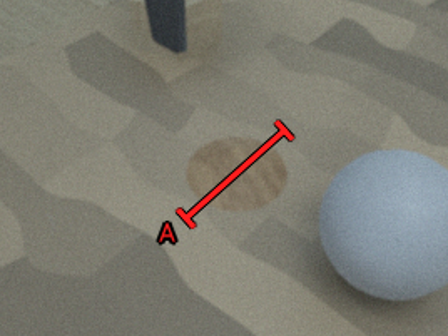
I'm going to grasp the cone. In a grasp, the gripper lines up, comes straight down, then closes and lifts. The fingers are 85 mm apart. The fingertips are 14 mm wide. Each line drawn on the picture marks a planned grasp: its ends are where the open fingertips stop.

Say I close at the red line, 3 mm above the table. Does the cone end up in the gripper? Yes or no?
No
